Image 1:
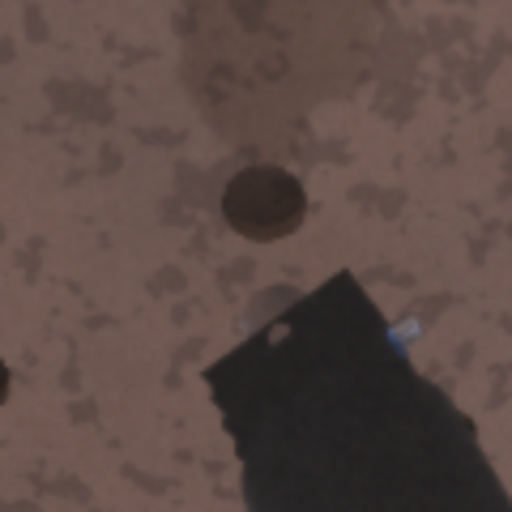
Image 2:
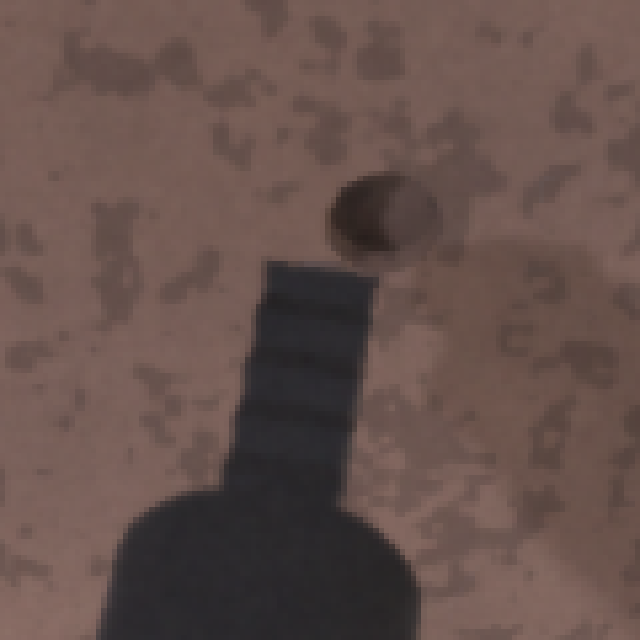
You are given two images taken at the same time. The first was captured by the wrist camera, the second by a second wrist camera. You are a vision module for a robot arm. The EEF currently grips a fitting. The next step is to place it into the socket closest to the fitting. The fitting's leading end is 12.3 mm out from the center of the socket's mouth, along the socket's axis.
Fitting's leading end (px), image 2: [323, 298]
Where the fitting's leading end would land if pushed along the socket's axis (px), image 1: [272, 246]
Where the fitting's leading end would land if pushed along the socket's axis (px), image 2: [328, 196]
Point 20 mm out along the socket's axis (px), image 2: [379, 397]
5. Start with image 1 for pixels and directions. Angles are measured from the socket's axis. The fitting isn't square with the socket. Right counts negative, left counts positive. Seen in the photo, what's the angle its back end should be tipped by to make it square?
12.6°
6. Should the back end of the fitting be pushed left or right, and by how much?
Left, 12.6°
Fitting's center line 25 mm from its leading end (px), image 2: [266, 591]
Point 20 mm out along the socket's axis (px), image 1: [274, 319]
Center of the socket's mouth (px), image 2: [383, 225]
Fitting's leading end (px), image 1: [278, 315]
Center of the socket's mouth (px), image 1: [264, 204]
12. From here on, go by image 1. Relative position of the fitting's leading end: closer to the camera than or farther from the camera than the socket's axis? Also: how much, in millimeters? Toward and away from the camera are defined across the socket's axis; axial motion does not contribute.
Farther, 4.6 mm
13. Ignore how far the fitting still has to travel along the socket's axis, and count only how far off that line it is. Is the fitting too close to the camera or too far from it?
Too far
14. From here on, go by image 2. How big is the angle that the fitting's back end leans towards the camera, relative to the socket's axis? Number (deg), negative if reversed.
-11.1
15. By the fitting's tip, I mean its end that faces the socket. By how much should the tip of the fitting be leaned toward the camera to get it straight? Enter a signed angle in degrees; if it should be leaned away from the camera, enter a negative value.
-11.1°
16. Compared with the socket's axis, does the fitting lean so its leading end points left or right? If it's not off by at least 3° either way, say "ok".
Right
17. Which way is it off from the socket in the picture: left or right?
Left
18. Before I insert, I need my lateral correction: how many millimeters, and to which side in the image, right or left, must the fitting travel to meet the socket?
4.0 mm, right
